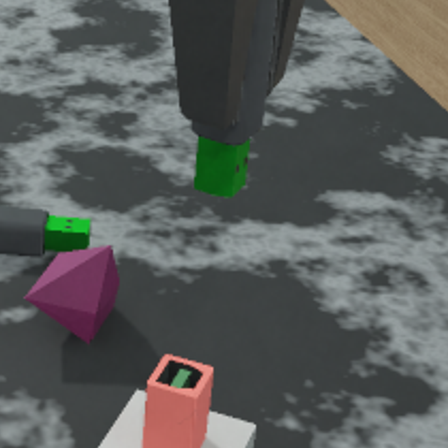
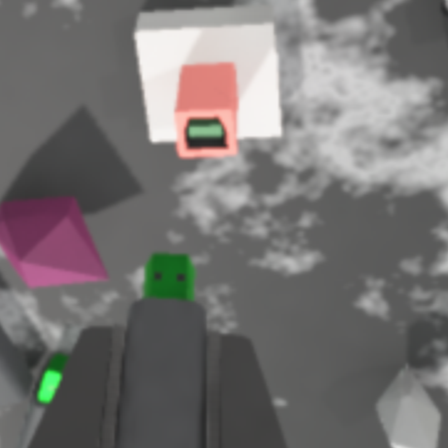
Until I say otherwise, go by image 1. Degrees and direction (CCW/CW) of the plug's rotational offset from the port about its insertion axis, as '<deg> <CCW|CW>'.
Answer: 9 CW

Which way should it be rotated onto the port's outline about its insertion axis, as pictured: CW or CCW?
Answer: CCW

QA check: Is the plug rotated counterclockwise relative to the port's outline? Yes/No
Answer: No

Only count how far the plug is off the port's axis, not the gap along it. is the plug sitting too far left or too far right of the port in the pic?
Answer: too far right

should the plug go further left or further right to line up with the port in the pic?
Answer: further left

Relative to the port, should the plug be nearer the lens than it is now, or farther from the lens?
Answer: Nearer

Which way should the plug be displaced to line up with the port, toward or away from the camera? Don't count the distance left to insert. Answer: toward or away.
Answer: toward
